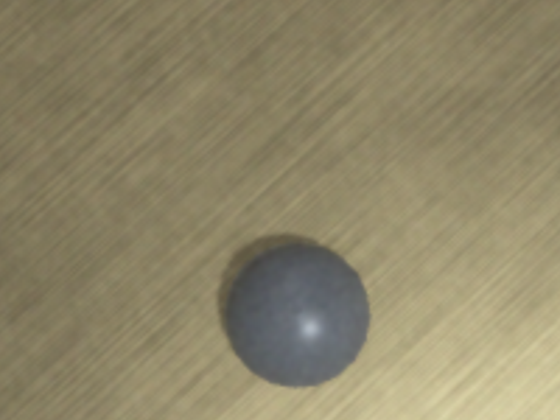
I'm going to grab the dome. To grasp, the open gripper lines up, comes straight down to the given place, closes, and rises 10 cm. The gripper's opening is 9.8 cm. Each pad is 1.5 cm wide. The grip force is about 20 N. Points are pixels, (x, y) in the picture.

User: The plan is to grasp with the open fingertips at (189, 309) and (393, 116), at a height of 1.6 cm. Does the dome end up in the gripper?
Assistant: No.
